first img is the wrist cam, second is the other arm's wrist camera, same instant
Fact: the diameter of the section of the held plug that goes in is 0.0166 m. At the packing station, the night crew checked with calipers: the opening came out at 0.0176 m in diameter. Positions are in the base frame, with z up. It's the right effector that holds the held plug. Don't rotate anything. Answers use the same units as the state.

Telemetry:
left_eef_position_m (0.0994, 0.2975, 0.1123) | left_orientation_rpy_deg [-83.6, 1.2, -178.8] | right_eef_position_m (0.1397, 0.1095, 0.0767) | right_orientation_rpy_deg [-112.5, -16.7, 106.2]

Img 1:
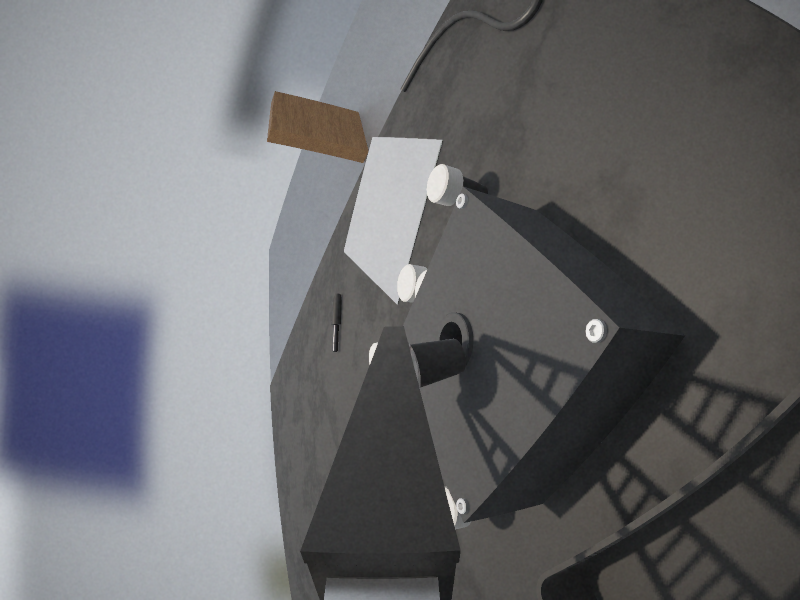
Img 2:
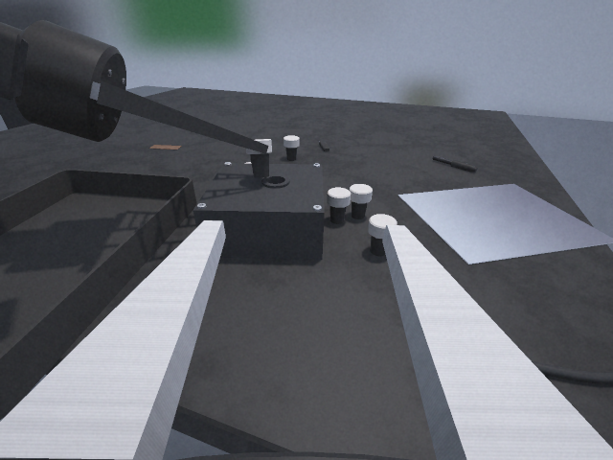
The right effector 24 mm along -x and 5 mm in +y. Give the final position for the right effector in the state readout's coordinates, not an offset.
(0.1157, 0.1145, 0.0767)
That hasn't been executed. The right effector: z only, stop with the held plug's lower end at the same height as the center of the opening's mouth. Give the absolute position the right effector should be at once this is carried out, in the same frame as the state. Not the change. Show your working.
Now at (0.1397, 0.1095, 0.0767)
Move by (0.0000, 0.0000, -0.0043)
x: 0.1397 + 0.0000 = 0.1397
y: 0.1095 + 0.0000 = 0.1095
z: 0.0767 - 0.0043 = 0.0724
So: (0.1397, 0.1095, 0.0724)
